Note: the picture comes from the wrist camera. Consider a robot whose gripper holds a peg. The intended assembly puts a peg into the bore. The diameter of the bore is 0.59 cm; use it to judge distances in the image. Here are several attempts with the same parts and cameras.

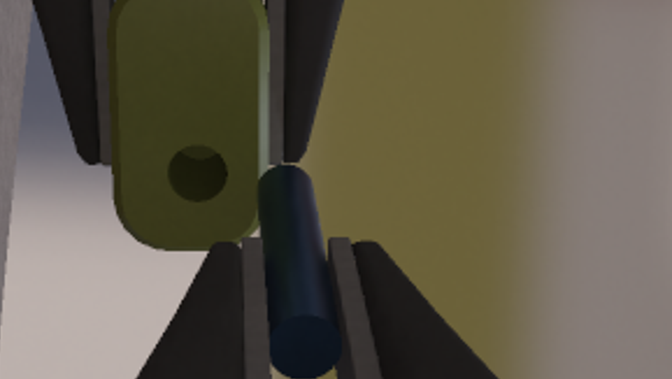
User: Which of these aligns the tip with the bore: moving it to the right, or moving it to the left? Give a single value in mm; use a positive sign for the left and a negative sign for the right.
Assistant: 8.3
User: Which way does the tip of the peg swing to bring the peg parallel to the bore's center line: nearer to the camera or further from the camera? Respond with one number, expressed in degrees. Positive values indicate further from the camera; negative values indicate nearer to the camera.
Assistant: 3

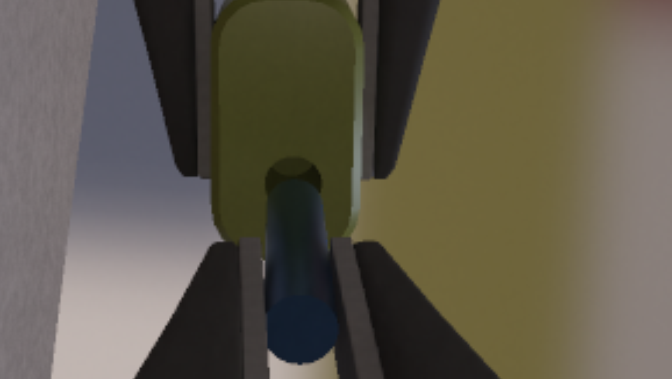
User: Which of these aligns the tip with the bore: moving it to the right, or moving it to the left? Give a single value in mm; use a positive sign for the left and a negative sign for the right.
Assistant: 0.0
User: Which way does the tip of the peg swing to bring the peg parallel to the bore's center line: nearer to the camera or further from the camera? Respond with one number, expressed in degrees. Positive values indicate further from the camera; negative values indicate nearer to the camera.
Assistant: 0

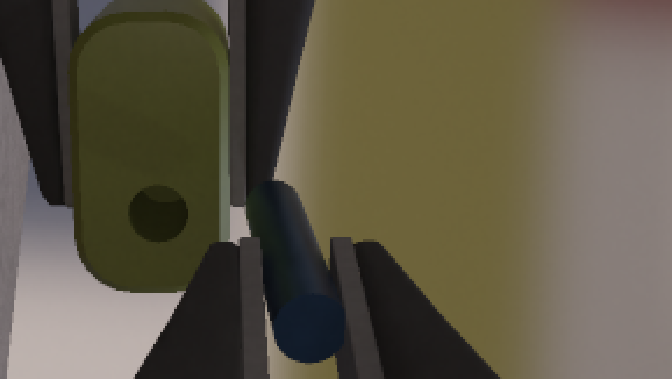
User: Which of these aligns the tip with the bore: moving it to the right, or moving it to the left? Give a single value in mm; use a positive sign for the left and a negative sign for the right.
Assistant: 11.1
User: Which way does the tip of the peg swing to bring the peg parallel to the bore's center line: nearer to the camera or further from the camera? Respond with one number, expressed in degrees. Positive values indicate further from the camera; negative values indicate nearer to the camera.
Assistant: 0

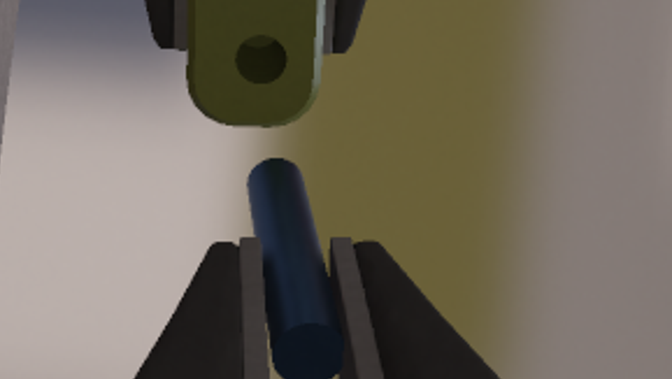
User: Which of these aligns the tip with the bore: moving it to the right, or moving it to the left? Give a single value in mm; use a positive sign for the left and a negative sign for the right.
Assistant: 0.3
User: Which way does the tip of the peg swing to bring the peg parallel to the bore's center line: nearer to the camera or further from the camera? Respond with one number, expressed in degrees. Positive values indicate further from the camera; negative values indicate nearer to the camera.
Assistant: 0

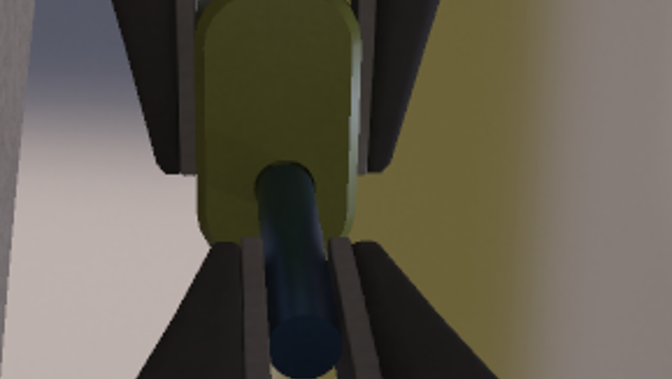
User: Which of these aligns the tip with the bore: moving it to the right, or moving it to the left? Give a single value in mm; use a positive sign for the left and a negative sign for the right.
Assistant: 0.0
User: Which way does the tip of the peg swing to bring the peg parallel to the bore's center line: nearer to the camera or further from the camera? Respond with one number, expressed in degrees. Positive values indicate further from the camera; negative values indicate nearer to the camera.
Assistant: 0

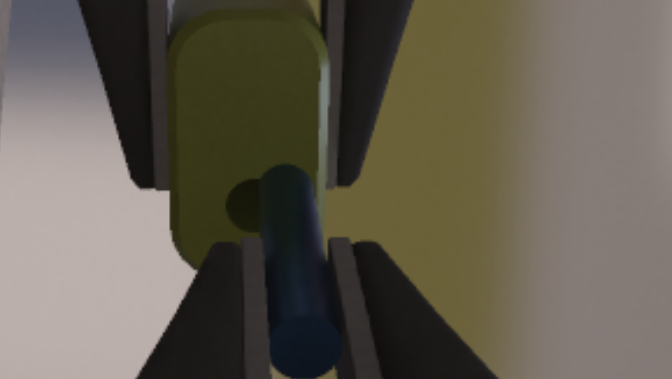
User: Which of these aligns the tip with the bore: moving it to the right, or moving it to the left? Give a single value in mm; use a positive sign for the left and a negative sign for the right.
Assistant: 3.0
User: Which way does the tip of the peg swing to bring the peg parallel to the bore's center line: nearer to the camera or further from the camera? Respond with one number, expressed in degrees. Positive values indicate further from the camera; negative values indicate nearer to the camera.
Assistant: -2
